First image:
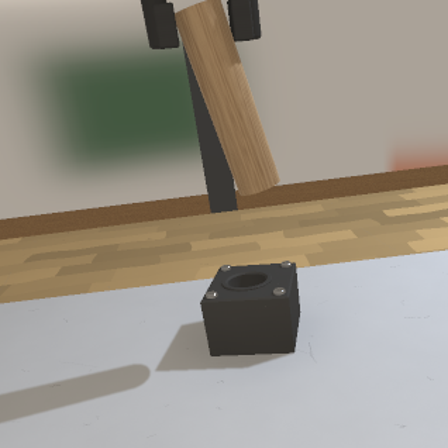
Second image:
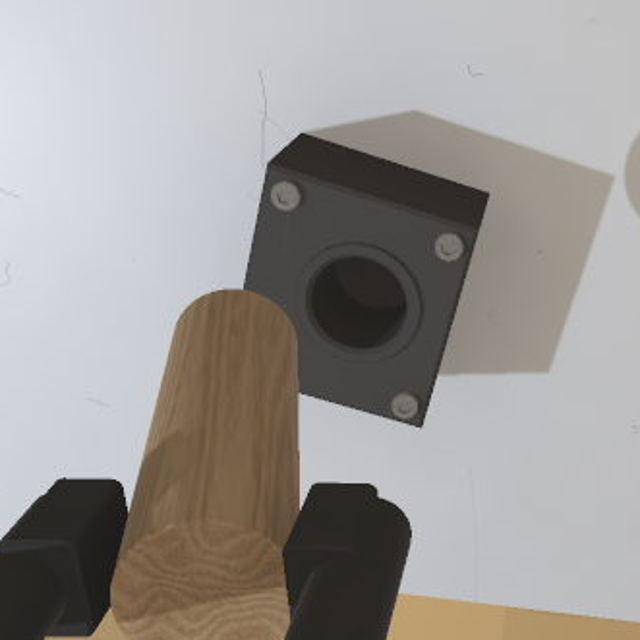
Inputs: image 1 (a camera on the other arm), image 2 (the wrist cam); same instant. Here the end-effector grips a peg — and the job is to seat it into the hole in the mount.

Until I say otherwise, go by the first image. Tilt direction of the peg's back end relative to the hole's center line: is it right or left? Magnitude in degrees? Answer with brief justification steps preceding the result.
Tip at [259, 186]
50 mm back along its center line: [223, 84]
If it were straight, that would be at [246, 78]
The difference has a component of 23.7 px left
At about 2.14 px/mm, that's 23.7 / 2.14 = 11.1 mm
Its back end leans asin(11.1 / 50) = 13° that way, so its tip points right
So: Left, 13 degrees
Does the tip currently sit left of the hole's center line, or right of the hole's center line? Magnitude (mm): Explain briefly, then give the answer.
Tip at [259, 186], hole at [246, 279]
Gap along the axis ≈ 52.7 mm
Pushed straight in, it lands at [271, 282]
Its miss has a component of 23.9 px right
Scale that way ≈ 1.76 px/mm
Offset = 23.9 / 1.76 = 13.6 mm
So: Right, 13.6 mm
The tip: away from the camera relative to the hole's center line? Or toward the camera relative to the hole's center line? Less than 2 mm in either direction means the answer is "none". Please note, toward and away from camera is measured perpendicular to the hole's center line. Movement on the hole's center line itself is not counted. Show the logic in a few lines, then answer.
The first image: tip at [259, 186], hole at [246, 279]
The second image: tip at [236, 345], hole at [358, 305]
Let g be the gap along the axis, d the offset away from the first image's camera, and s the offset to the right in the first image
s ≈ 13.6 mm
In the first image it looks 45.8 mm out along the axis: 0.93 g + 0.36 d - 0.01 s = 45.8
In the second image it looks 17.2 mm out along the axis: 0.38 g + 0.85 d + 0.36 s = 17.2
Solving: g = 53.0 mm, d = -9.2 mm
So: Toward
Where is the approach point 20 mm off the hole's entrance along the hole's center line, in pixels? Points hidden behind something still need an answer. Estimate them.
[241, 245]
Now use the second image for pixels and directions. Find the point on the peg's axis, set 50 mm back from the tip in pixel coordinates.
[221, 473]
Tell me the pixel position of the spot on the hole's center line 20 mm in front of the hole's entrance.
[341, 336]
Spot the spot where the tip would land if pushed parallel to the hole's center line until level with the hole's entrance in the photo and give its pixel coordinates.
[299, 260]
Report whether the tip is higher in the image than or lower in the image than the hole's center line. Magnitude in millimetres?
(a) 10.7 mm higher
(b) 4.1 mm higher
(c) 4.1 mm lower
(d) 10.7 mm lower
a
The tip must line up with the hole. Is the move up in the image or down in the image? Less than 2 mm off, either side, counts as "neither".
Down
